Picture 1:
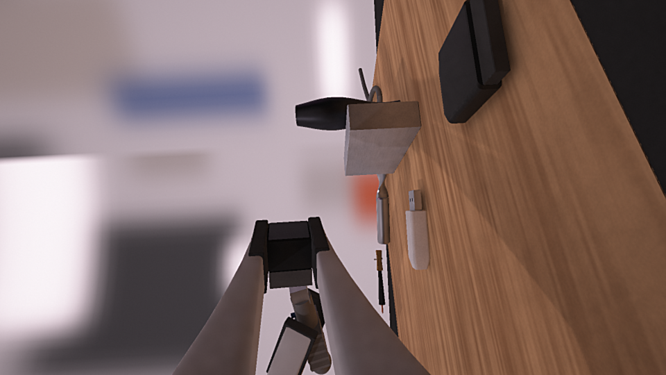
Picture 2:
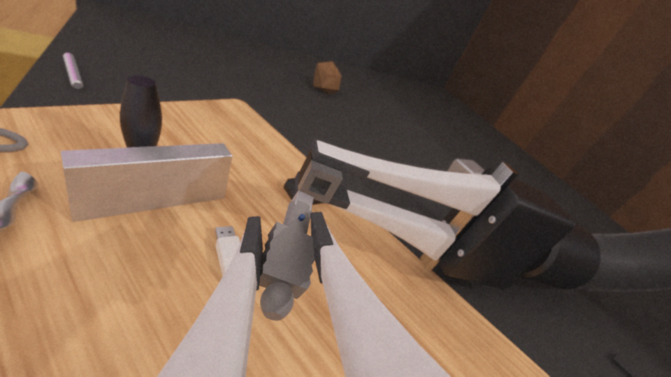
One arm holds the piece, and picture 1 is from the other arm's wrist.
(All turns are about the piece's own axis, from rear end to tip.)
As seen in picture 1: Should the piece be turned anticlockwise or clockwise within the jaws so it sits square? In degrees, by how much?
clockwise, 25 degrees
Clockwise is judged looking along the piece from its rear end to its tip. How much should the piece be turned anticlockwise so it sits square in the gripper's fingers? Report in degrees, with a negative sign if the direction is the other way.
25
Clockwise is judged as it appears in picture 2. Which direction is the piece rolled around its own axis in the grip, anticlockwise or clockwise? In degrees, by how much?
clockwise, 25 degrees
